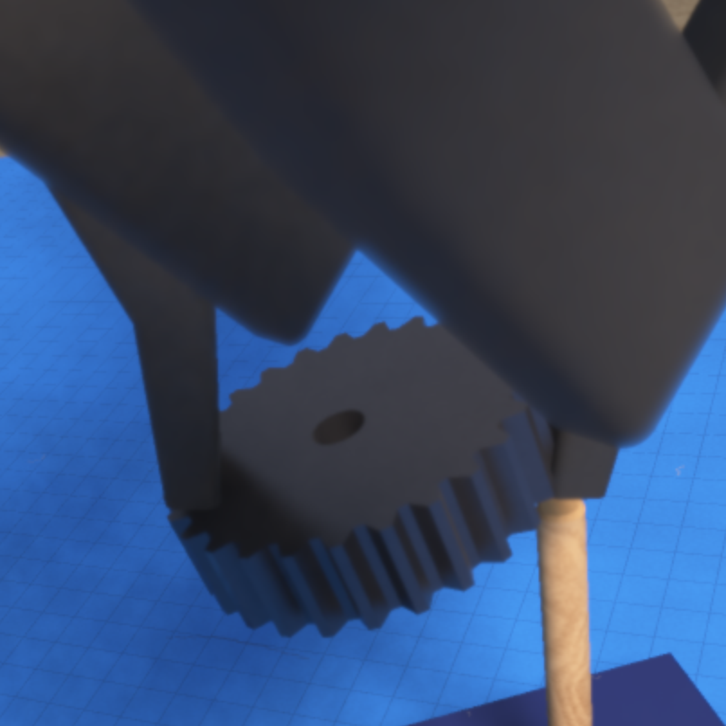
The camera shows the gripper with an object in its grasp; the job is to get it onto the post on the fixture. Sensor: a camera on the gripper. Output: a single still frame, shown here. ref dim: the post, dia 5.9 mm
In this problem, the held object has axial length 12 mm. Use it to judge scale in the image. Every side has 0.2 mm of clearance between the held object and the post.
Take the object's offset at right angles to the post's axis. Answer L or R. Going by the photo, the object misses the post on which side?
L

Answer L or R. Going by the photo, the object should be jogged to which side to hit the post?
R

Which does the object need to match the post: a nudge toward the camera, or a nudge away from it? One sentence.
It needs a nudge away from the camera.

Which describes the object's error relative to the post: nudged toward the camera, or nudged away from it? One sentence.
It's nudged toward the camera.

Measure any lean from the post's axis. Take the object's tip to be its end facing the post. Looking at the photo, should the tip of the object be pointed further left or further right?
It should be pointed further left.
